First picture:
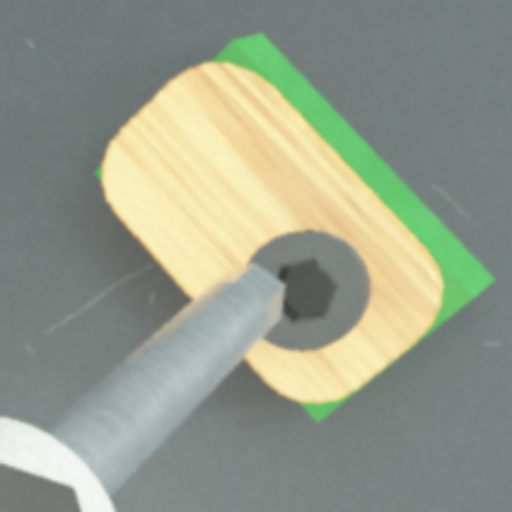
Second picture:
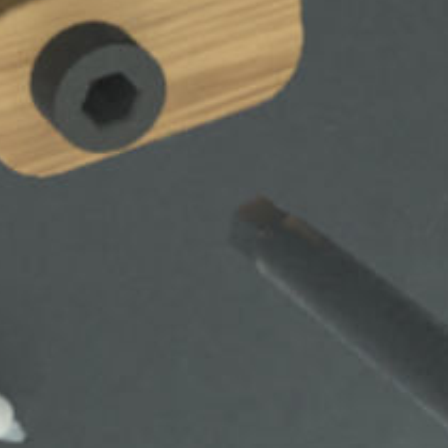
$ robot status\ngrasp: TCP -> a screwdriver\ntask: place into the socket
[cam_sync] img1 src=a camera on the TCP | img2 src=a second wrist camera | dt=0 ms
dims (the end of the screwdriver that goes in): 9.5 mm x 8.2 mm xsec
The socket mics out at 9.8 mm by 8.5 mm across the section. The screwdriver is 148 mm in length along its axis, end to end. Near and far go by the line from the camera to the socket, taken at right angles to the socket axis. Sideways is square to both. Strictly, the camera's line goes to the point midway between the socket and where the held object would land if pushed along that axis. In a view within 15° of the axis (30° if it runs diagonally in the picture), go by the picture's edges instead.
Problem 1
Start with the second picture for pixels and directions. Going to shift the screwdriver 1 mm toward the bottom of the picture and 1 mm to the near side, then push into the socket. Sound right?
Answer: No. Tilt the screwdriver's rear end 3° toward the bottom of the picture and 15° to the far side, pivoting on its tip. Twist it 10° clockwise, as seen from its rear end. Then make that move, and push it straight in.
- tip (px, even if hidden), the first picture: (253, 295)
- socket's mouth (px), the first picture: (301, 291)
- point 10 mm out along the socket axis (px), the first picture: (291, 294)
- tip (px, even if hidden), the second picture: (255, 225)
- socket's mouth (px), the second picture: (112, 100)
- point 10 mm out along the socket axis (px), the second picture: (144, 131)
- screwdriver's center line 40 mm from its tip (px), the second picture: (394, 334)
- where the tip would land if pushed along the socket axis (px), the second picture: (121, 97)
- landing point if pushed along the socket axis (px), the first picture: (294, 284)
